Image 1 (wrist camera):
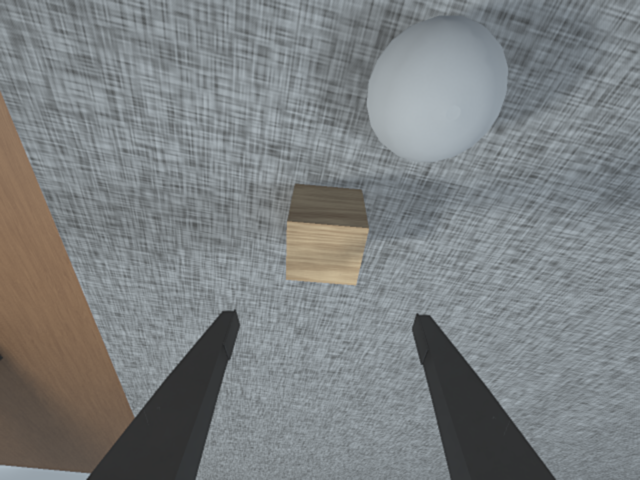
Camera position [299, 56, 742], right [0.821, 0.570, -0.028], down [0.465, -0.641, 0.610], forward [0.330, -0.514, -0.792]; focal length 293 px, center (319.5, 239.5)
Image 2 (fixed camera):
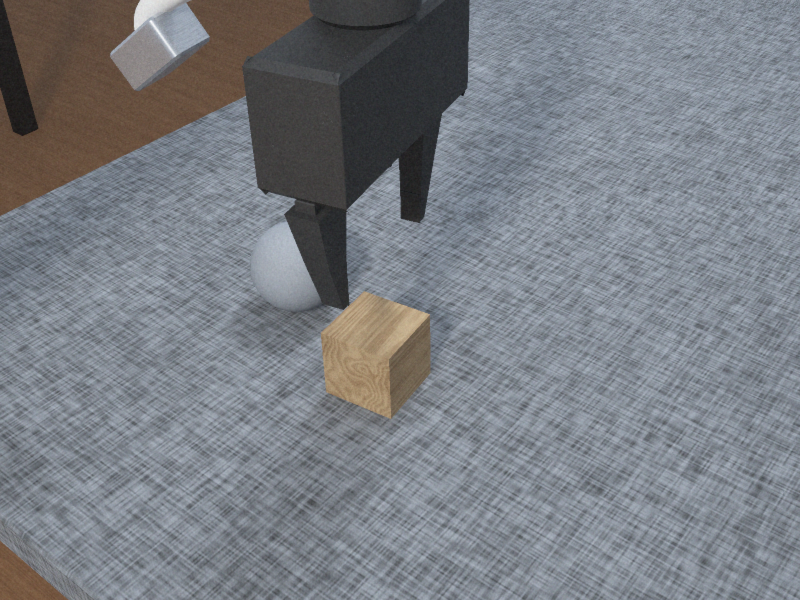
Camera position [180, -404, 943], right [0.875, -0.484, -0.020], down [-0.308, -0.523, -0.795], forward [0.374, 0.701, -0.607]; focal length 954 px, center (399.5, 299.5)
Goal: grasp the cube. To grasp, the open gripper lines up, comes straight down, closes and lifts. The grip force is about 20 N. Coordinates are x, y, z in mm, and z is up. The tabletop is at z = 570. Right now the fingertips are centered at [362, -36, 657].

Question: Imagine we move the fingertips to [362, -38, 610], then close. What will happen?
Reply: It's held firmly, and lifts cleanly.

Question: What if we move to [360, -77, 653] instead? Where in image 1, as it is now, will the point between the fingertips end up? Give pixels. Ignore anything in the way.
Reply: [277, 350]

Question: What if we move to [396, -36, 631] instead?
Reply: [374, 304]

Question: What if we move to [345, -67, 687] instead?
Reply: [246, 400]

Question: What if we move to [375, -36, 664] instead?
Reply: [347, 343]

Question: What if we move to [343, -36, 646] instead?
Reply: [291, 284]

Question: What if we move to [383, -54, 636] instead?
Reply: [337, 319]

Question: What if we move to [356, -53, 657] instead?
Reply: [294, 331]

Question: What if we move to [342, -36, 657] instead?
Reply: [287, 301]
